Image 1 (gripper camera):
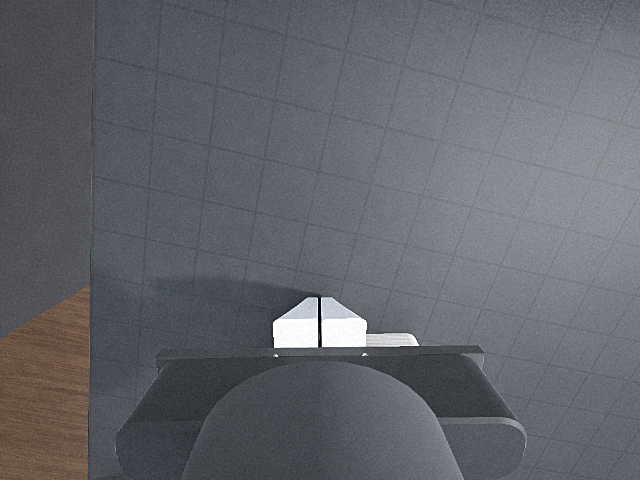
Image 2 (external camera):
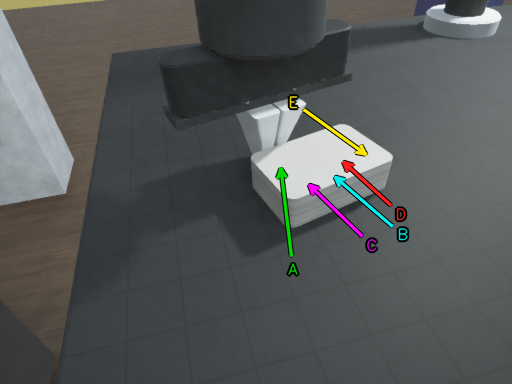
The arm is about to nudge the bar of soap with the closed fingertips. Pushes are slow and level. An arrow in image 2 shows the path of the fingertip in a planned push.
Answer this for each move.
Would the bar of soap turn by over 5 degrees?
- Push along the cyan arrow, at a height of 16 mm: No.
